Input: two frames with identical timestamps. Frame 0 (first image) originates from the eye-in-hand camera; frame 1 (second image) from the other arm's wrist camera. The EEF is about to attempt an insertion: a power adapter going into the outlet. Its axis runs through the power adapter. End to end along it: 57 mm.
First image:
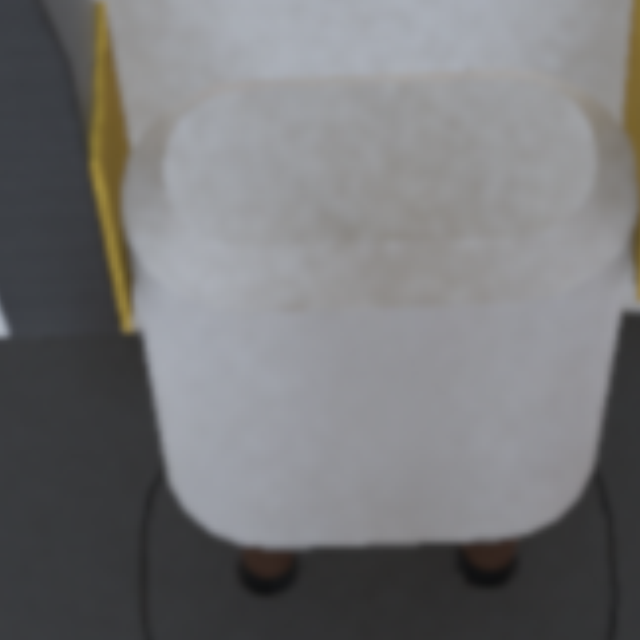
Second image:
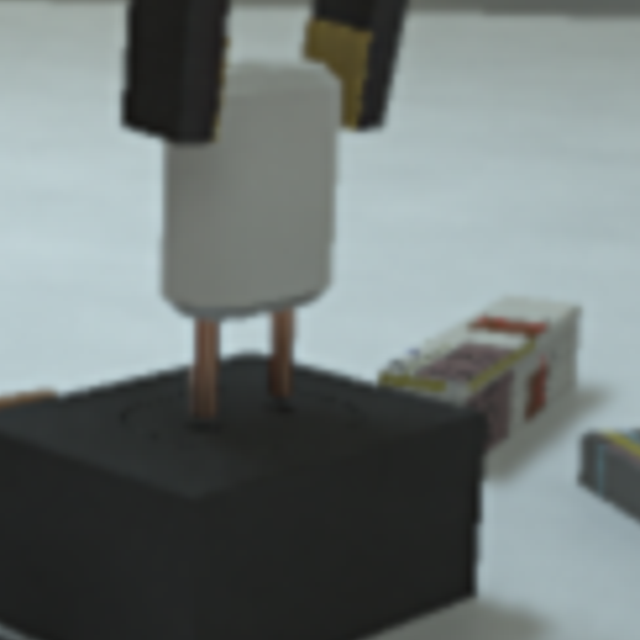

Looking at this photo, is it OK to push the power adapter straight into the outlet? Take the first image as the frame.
Yes. It's lined up and straight, so guide it straight in.
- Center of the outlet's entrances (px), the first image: (377, 563)
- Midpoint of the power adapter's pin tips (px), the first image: (379, 552)
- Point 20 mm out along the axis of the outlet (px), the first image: (377, 453)
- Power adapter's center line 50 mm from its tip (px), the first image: (379, 225)
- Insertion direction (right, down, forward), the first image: [0.04, 0.40, 0.92]
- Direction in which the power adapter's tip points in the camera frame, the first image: [0.05, 0.39, 0.92]
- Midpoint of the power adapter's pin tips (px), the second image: (242, 406)
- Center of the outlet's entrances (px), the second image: (242, 416)
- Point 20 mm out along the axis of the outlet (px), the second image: (247, 301)
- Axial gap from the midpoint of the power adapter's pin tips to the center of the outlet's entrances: 2 mm
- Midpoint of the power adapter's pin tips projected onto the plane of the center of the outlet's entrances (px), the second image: (242, 417)
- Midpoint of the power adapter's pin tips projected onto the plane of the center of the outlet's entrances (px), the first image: (379, 562)
